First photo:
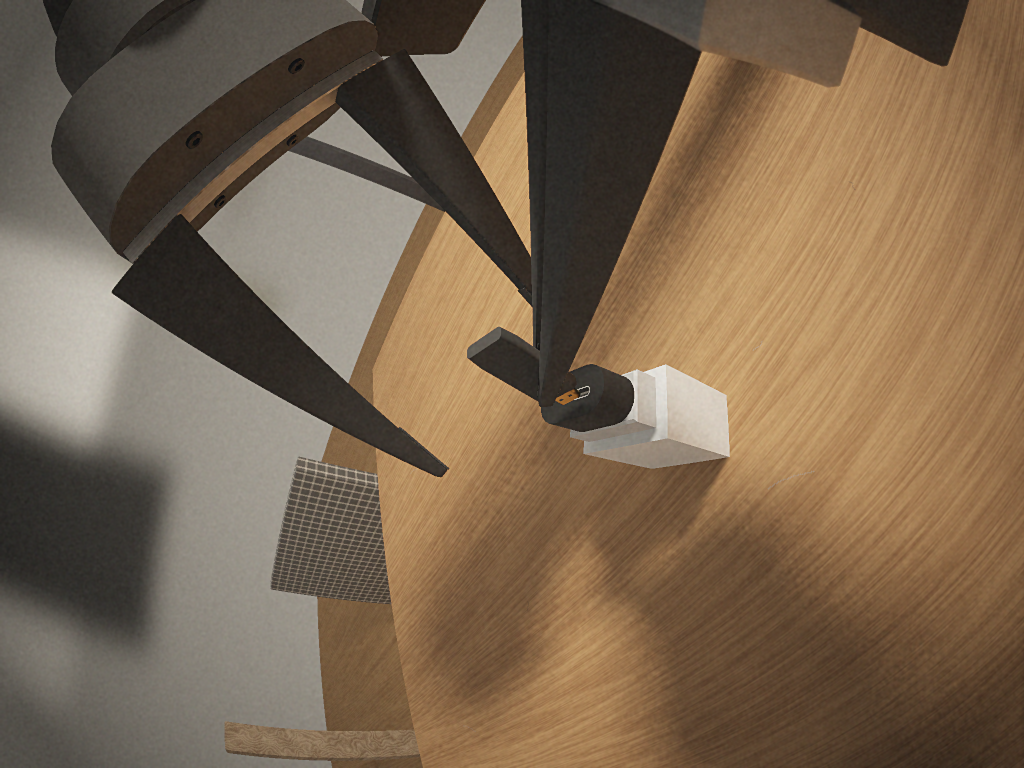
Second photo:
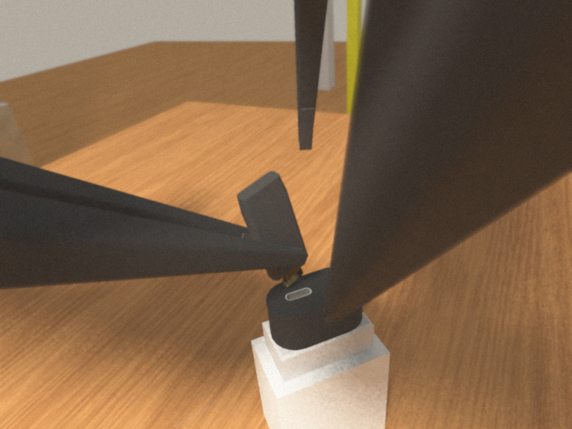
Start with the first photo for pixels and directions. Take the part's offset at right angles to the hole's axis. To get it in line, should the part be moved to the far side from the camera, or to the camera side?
To the far side from the camera, 1 mm.

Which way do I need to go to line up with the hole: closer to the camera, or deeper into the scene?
Deeper into the scene.

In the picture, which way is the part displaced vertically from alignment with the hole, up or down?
Down

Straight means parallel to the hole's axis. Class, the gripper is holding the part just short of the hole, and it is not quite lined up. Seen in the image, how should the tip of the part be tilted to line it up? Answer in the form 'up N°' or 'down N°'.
up 10°

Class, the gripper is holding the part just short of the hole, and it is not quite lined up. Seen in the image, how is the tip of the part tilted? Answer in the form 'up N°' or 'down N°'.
down 10°

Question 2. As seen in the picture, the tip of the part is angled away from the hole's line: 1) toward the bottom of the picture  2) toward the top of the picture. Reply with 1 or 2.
1

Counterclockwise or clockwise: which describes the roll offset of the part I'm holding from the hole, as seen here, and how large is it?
Counterclockwise, 17°.

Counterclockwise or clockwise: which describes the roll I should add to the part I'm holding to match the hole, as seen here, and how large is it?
Clockwise, 17°.

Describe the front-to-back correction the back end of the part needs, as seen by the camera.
Leaning away from the camera
